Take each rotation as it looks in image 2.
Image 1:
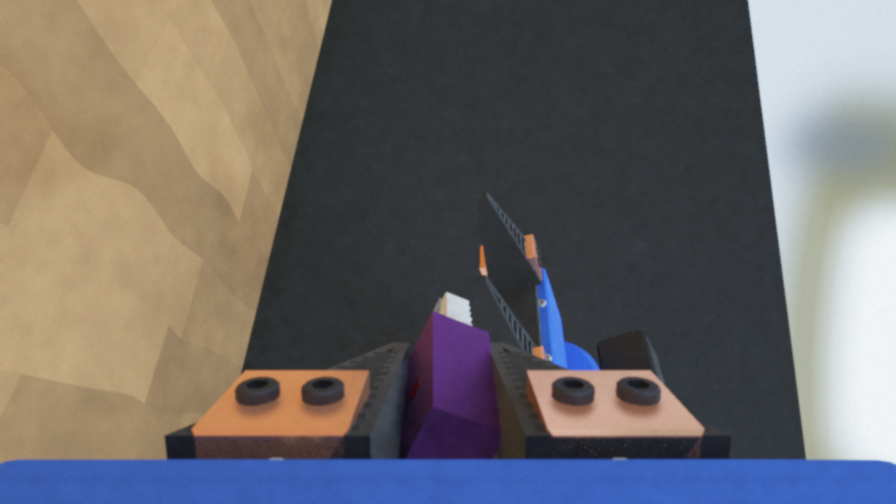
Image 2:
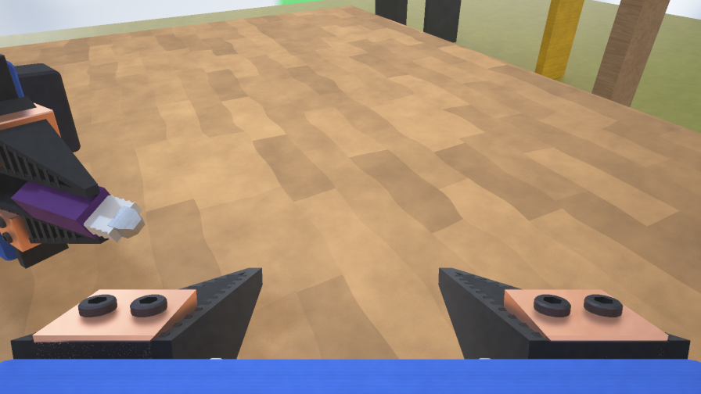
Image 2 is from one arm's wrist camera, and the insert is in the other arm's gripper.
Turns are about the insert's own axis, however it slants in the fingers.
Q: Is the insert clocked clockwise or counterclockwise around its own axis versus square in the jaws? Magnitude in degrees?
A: 24 degrees counterclockwise
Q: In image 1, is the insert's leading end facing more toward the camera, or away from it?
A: Away
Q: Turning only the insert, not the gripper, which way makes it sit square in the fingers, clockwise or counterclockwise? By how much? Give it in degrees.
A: 24 degrees clockwise
